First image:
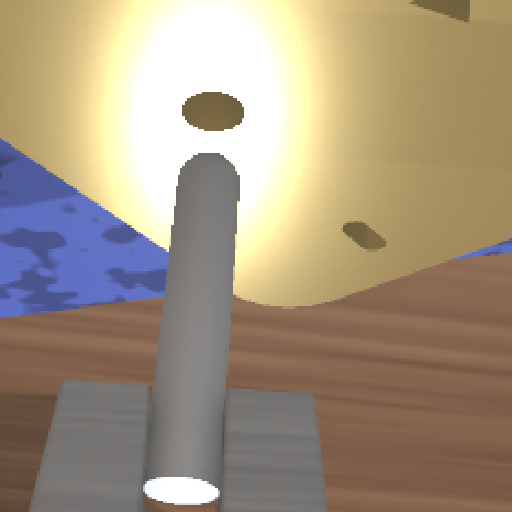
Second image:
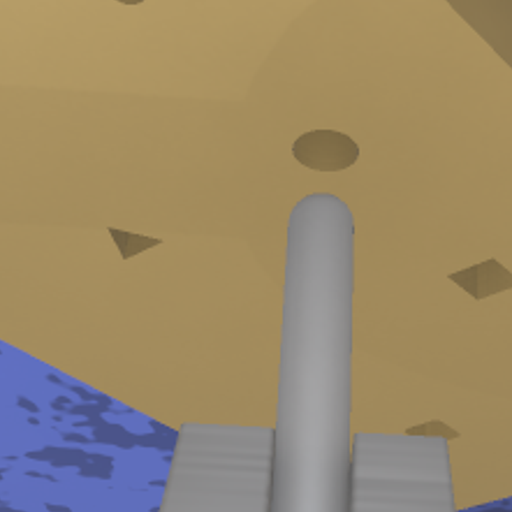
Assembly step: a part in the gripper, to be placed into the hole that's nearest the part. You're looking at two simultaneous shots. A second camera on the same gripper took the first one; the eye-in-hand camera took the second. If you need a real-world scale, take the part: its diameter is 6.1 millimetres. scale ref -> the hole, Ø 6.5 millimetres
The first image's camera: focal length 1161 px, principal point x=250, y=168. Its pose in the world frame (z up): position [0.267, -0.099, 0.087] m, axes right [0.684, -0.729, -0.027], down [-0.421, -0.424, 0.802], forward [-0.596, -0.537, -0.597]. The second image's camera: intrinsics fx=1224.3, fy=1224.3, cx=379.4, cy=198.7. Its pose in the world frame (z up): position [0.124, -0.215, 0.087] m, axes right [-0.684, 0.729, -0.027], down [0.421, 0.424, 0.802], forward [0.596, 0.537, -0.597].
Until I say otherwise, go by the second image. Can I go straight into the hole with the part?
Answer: Yes. It's lined up and straight, so guide it straight in.
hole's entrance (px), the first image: x=213, y=112
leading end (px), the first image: x=210, y=158
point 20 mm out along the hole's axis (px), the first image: x=203, y=281
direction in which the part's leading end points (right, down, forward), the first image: [0.05, -0.80, 0.59]
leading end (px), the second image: x=322, y=199
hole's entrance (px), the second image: x=325, y=151
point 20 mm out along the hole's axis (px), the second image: x=313, y=328
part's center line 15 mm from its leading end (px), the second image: x=316, y=337
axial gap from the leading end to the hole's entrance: 5.9 mm
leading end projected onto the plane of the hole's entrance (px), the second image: x=325, y=151
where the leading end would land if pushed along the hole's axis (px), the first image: x=213, y=112
